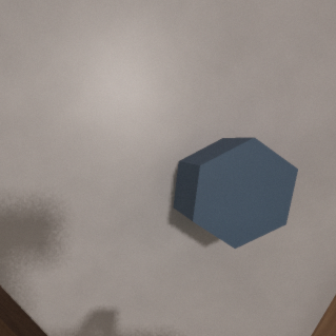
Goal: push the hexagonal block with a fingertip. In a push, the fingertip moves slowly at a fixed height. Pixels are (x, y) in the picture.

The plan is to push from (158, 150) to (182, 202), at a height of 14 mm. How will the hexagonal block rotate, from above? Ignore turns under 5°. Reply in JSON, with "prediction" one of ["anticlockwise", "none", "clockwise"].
{"prediction": "anticlockwise"}
